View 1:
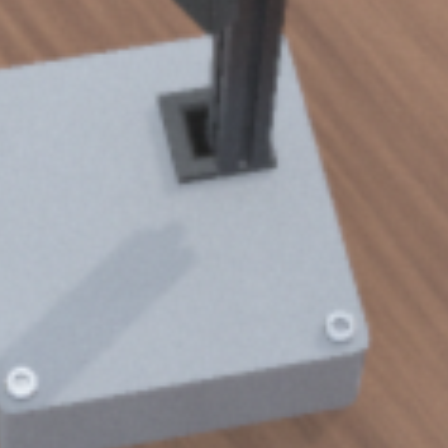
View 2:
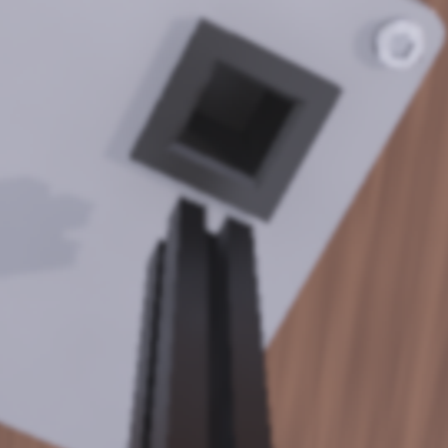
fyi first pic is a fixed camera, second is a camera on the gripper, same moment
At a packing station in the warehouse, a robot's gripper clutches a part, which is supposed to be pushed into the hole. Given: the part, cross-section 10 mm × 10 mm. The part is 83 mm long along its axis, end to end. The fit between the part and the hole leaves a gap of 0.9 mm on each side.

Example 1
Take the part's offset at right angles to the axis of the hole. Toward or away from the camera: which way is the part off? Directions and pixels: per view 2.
Away from the camera
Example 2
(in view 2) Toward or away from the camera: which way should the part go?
Toward the camera
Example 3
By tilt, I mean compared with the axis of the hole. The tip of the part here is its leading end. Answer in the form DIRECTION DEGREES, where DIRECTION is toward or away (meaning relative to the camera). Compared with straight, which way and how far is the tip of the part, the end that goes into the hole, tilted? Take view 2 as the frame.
toward 2
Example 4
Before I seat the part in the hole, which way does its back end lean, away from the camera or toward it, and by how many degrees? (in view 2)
Away from the camera, by 2 degrees.
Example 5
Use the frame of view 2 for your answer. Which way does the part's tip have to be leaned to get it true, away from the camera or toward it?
Away
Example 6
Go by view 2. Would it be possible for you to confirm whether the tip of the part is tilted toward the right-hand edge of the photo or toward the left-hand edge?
It is tilted toward the right-hand edge.
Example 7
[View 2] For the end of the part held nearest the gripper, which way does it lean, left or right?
left
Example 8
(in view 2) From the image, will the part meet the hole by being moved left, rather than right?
No
